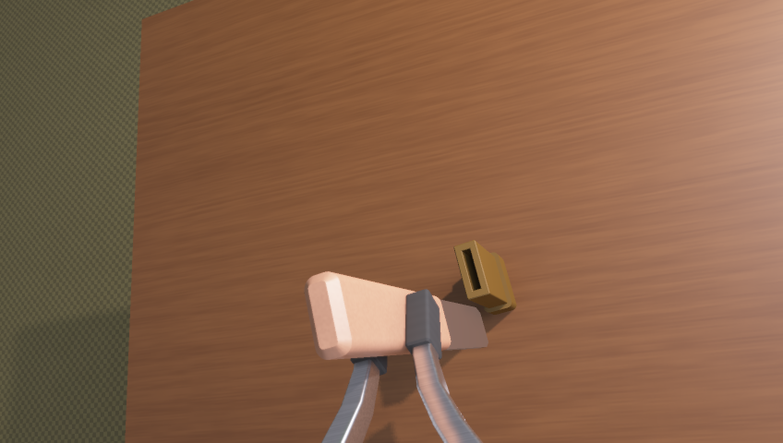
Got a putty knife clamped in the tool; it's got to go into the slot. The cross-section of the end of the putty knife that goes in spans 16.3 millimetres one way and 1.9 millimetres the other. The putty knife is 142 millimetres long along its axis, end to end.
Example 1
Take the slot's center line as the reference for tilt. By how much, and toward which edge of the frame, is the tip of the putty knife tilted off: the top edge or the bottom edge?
2° toward the top edge
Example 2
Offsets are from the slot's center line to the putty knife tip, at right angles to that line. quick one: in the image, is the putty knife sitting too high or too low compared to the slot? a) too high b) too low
b
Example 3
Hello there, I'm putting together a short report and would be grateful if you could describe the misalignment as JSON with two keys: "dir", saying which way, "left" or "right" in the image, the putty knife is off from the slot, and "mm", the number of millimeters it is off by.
{"dir": "right", "mm": 4.5}
